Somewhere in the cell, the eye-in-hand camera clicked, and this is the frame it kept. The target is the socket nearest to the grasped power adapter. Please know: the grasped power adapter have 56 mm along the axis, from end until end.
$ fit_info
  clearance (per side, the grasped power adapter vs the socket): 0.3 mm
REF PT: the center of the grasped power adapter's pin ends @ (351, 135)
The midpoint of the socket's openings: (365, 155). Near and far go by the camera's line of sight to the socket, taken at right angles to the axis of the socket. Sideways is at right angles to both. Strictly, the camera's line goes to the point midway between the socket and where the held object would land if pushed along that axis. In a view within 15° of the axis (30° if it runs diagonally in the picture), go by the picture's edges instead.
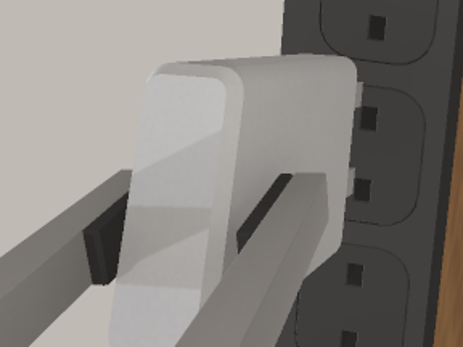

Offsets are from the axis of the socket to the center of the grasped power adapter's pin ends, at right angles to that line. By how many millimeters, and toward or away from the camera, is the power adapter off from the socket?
9 mm toward the camera.

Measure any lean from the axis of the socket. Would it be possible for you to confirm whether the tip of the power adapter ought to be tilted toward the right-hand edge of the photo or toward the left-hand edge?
It ought to be tilted toward the left-hand edge.

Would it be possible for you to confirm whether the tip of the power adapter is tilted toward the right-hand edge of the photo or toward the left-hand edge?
It is tilted toward the right-hand edge.

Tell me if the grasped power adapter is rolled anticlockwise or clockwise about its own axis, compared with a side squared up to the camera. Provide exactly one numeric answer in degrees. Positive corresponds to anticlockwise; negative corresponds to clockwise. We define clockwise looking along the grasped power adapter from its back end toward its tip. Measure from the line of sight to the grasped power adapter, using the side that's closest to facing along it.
-26

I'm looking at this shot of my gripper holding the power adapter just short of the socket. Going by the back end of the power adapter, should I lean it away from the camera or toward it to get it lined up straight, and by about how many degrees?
Away from the camera, 6°

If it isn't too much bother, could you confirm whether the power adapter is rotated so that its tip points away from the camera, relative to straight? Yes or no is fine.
Yes

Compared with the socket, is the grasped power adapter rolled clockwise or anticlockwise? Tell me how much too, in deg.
Anticlockwise, 5 degrees

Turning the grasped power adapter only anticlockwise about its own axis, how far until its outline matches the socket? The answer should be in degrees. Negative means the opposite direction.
-5

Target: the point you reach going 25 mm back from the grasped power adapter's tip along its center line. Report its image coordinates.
(293, 160)

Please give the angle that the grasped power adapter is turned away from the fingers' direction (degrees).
22 degrees

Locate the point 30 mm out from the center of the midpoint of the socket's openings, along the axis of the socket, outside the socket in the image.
(317, 217)

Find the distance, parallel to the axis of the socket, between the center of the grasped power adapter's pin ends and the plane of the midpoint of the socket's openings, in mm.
12 mm

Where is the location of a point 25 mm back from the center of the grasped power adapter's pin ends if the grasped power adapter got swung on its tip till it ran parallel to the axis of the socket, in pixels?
(305, 187)

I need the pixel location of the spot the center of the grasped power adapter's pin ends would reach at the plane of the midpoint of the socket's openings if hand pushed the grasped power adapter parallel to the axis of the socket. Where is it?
(367, 118)
